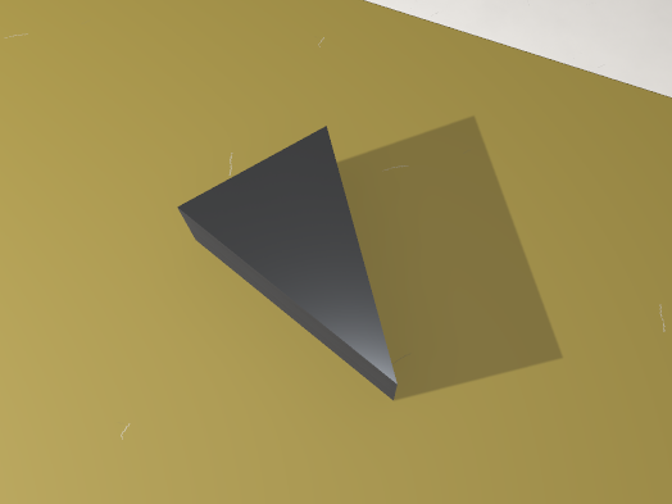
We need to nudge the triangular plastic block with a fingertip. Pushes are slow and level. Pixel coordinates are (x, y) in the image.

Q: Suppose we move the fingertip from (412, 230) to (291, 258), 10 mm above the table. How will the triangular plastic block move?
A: It slides along with almost no turn.
